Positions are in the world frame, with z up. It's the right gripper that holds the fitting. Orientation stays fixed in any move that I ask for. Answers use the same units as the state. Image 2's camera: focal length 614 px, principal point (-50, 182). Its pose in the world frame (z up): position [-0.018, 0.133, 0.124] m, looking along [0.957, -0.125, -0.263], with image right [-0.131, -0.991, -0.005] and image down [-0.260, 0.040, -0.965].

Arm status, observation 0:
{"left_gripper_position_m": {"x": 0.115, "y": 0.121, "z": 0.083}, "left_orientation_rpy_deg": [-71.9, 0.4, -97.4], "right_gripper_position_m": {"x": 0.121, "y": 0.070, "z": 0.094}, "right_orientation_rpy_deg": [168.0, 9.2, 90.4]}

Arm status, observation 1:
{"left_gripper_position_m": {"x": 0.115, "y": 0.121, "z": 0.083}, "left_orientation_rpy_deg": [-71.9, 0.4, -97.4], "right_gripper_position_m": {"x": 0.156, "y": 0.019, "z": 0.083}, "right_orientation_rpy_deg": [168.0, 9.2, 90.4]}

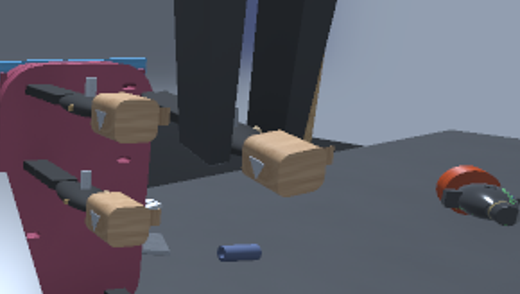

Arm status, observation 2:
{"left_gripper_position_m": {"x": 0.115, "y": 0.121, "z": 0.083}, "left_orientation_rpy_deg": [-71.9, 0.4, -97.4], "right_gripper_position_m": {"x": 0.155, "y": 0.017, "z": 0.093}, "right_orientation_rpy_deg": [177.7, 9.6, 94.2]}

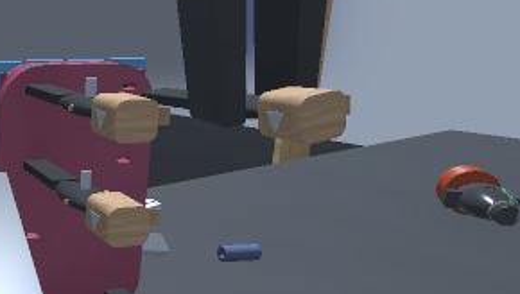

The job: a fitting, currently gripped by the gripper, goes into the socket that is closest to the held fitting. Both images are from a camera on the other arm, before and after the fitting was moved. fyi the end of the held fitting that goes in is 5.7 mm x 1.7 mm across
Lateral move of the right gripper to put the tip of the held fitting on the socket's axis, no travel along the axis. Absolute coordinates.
{"x": 0.155, "y": 0.014, "z": 0.094}
